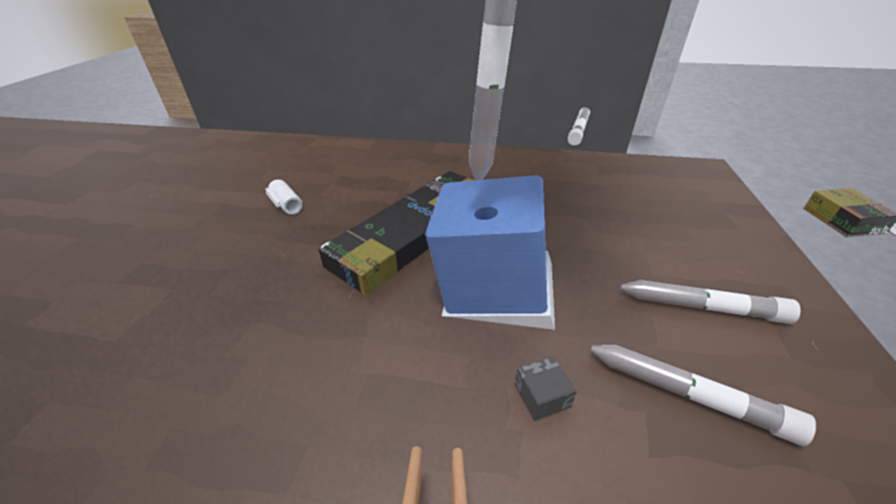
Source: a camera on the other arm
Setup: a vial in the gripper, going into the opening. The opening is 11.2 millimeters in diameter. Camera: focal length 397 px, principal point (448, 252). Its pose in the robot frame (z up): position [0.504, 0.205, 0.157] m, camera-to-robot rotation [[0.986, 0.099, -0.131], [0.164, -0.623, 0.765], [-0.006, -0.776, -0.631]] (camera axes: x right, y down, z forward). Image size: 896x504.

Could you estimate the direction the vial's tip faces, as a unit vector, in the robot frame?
[-0.07, -0.04, -1.00]

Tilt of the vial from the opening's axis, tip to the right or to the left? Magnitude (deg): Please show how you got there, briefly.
Tip at (478, 181)
50 mm back along its center line: (493, 56)
If it were straight, that would be at (459, 58)
The difference has a component of 34.4 px to the right
At about 2.8 px/mm, that's 34.4 / 2.8 = 12.3 mm
Its tail end leans asin(12.3 / 50) = 14° that way, so its tip points to the left
=> left, 14 degrees

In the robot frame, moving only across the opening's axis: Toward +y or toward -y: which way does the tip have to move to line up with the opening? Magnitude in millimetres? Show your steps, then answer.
Move to the right ≈ 1.4 mm, along [0.97, 0.17, 0.17]
Move away from the viewer ≈ 0.0 mm, along [-0.17, 0.99, -0.03]
y: 1.4 × 0.17 + 0.0 × 0.99 = 0.2 mm
=> +y, 0.2 mm

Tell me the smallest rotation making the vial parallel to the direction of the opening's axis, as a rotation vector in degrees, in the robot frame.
[2, -14, 0]

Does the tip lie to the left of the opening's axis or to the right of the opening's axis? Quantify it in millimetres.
left, 1.4 mm

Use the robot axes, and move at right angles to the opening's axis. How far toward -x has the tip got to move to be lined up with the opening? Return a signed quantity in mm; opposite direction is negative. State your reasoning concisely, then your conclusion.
Move to the right ≈ 1.4 mm, along [0.97, 0.17, 0.17]
Move away from the viewer ≈ 0.0 mm, along [-0.17, 0.99, -0.03]
x: 1.4 × 0.97 + 0.0 × -0.17 = 1.4 mm
=> -1.4

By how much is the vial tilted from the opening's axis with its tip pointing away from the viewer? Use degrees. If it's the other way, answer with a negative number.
0

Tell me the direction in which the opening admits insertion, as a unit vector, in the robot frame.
[0.18, 0.00, -0.98]
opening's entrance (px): (486, 213)
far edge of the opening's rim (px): (485, 207)
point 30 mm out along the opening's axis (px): (477, 152)
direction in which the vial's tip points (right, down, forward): [-0.07, 0.79, 0.61]

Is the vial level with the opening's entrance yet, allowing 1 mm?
no
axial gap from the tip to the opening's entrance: 16.8 mm
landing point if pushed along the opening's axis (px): (482, 213)
